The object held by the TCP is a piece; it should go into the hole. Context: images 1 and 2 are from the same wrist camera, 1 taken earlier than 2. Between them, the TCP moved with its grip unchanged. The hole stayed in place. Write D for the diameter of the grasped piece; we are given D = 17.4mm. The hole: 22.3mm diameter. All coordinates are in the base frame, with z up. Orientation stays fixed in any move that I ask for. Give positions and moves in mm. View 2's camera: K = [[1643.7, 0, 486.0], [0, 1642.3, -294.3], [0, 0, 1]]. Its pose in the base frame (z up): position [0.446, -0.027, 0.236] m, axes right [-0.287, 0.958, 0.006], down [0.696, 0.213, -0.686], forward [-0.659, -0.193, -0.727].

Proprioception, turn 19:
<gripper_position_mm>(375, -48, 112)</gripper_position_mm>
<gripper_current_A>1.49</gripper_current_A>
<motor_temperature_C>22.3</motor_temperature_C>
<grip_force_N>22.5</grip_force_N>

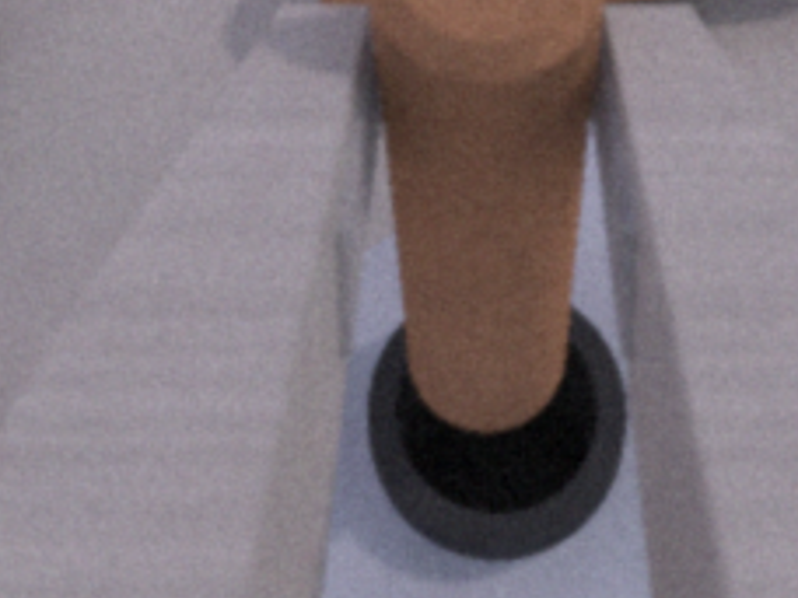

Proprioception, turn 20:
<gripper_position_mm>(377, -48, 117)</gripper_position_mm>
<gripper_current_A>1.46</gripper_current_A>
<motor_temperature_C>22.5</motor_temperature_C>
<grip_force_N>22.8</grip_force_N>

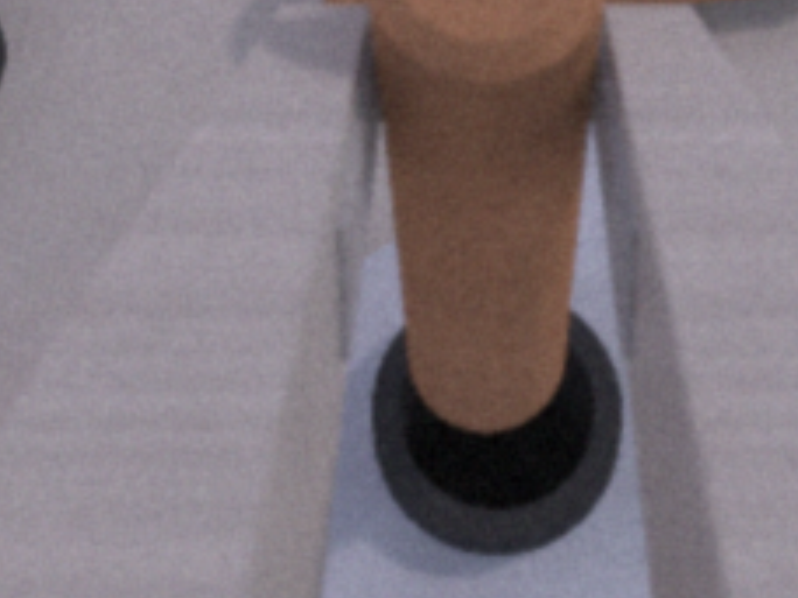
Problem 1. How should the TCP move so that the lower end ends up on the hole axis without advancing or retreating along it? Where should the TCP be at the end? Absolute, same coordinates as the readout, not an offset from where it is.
(380, -46, 117)
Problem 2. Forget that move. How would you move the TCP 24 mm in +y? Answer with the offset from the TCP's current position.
(0, 24, 0)
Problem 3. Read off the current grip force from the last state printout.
22.8 N
